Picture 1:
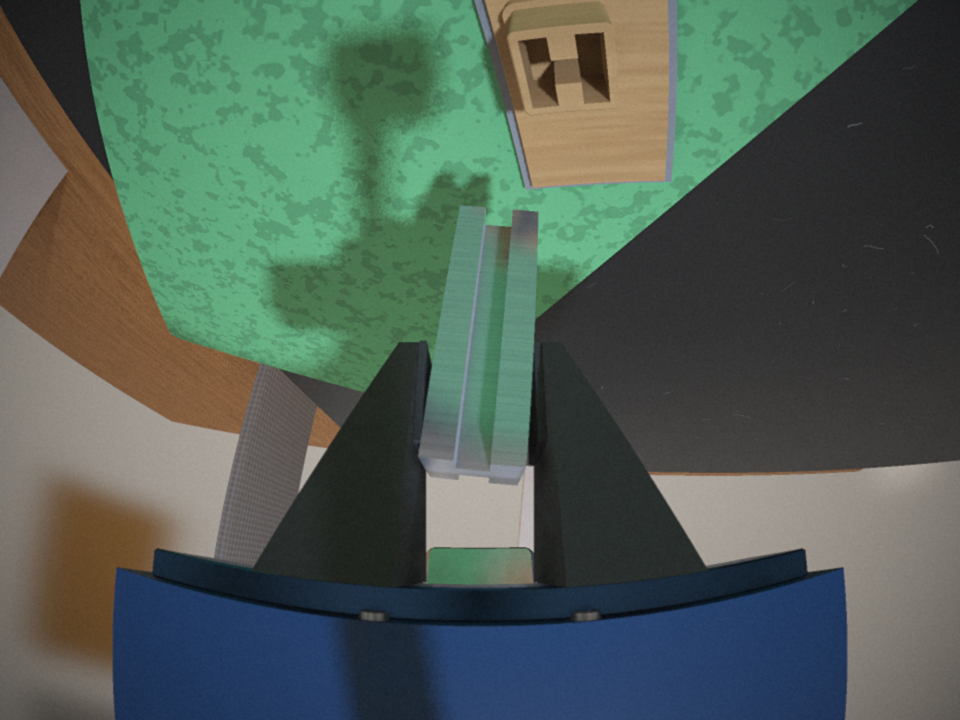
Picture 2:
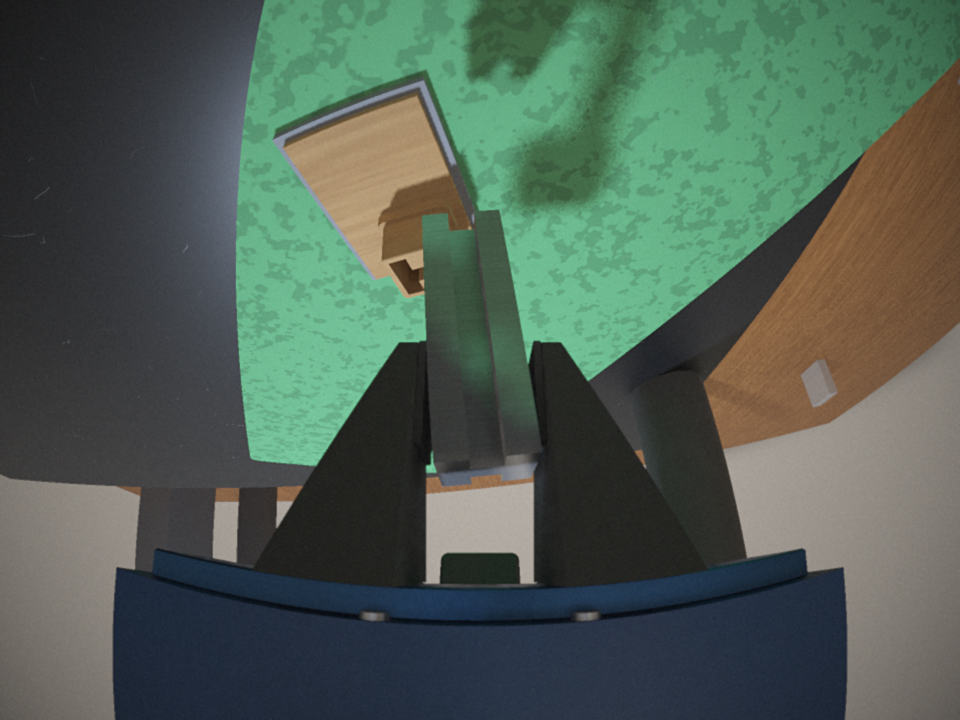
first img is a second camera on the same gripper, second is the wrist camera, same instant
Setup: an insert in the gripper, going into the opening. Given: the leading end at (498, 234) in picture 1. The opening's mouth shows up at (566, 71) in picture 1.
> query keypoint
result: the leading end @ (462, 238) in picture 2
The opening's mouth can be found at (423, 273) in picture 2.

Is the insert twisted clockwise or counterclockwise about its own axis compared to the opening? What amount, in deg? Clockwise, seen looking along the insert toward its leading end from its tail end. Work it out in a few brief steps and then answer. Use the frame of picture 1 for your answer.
Across its leading end, its midline runs from (461, 231) to (534, 237)
Matched to the opening, that would run from (462, 237) to (534, 231)
So it's rolled about 14° clockwise
Answer: Clockwise, 14°
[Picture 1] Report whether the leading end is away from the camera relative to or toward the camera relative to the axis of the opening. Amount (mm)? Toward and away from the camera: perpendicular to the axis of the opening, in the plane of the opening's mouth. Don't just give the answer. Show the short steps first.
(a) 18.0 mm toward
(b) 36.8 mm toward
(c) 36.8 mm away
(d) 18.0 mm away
Picture 1: leading end at (498, 234), opening at (566, 71)
Picture 2: leading end at (462, 238), opening at (423, 273)
Let g be the gap along the axis, d the offset away from picture 1's camera, and s the offset to the right in picture 1
s ≈ -15.2 mm
In picture 1 it looks 39.9 mm out along the axis: 0.45 g + 0.88 d + 0.14 s = 39.9
In picture 2 it looks -8.7 mm out along the axis: 0.76 g - 0.64 d + 0.09 s = -8.7
Solving: g = 21.4 mm, d = 36.8 mm
Answer: c
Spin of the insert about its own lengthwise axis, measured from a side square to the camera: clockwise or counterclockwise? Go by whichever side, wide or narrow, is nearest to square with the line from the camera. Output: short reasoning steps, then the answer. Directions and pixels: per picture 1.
Across its leading end, its midline runs from (461, 231) to (534, 237)
Square to the camera, that would run from (461, 230) to (534, 238)
So it's rolled about 2° counterclockwise
Answer: Counterclockwise
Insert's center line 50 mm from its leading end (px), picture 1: (478, 420)
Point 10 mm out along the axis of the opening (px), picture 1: (568, 91)
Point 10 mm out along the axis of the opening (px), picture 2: (424, 295)
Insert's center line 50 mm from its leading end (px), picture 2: (481, 419)
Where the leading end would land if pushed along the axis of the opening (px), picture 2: (456, 188)
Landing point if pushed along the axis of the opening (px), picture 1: (503, 181)
